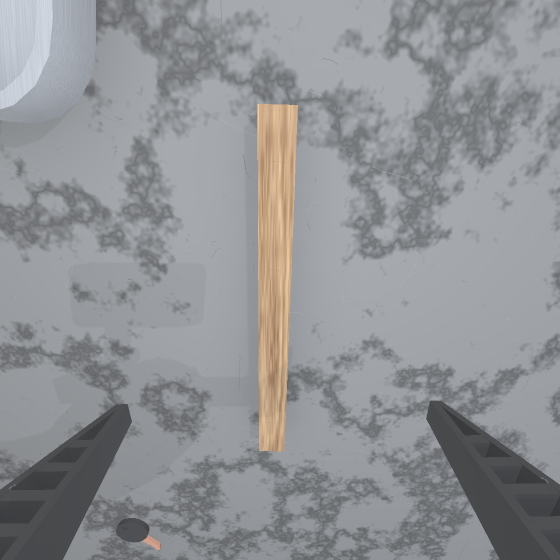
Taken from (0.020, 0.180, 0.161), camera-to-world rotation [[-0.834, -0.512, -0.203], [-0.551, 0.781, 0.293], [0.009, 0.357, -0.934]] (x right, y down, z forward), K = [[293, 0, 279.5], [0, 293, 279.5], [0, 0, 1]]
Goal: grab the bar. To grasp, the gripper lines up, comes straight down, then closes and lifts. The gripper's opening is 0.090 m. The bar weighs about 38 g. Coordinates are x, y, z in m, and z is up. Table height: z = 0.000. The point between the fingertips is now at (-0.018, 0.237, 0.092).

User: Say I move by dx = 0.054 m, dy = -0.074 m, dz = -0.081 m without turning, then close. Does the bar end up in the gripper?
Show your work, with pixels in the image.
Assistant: Open fingertips: (167, 113) and (367, 112)
Their height above the table: 0.011 m
Way in: clear.
The fingers overlap it by 0.007 m from their tips.
Width at the pads: 0.016 m
Once gripped, the pads press on it head-on.
Weight: about 38 g
Center of mass: (274, 309), 0.100 m horizontally from the middle of where it's gripped
The pads can hold that.
Answer: Yes

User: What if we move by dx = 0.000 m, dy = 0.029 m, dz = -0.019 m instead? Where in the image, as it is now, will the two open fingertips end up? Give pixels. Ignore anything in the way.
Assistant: (122, 424) and (352, 421)

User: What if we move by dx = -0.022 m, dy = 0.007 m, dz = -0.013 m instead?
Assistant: (194, 422) and (440, 420)

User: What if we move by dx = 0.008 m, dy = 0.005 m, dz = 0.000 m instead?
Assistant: (98, 411) and (397, 408)
